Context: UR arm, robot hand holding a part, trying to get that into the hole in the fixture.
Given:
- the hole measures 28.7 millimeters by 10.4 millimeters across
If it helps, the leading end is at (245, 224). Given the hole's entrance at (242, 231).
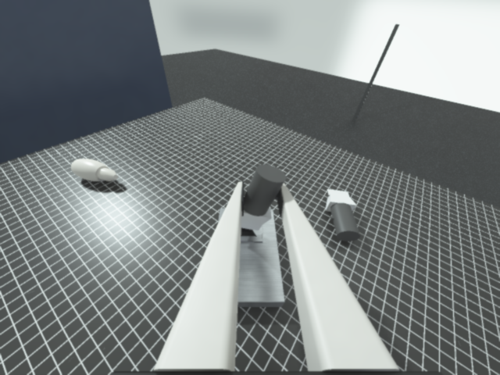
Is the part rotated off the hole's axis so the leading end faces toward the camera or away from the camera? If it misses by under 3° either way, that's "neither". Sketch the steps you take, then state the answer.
Leading end at (245, 224)
50 mm back along its center line: (263, 188)
If it were straight, that would be at (248, 187)
The difference has a component of 1.4 px away from the camera
At about 0.88 px/mm, that's 1.4 / 0.88 = 1.6 mm
Its rear end leans asin(1.6 / 50) = 2° that way, so its leading end points toward the camera
So: neither
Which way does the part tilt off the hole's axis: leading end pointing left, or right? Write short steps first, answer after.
Leading end at (245, 224)
50 mm back along its center line: (263, 188)
If it were straight, that would be at (248, 187)
The difference has a component of 15.5 px right
At about 1.27 px/mm, that's 15.5 / 1.27 = 12.2 mm
Its rear end leans asin(12.2 / 50) = 14° that way, so its leading end points left
So: Left
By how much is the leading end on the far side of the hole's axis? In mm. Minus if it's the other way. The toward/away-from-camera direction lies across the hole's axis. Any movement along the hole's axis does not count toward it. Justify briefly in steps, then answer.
Leading end at (245, 224), hole at (242, 231)
Gap along the axis ≈ 11.4 mm
Pushed straight in, it lands at (245, 231)
Its miss has a component of 0.5 px away from the camera
Scale that way ≈ 0.86 px/mm
Offset = 0.5 / 0.86 = 0.6 mm
So: +0.6
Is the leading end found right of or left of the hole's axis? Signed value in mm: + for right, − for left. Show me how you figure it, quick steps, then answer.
Leading end at (245, 224), hole at (242, 231)
Gap along the axis ≈ 11.4 mm
Pushed straight in, it lands at (245, 231)
Its miss has a component of 2.5 px right
Scale that way ≈ 1.0 px/mm
Offset = 2.5 / 1.0 = 2.5 mm
So: +2.5
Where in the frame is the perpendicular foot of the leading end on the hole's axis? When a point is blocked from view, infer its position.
(242, 225)
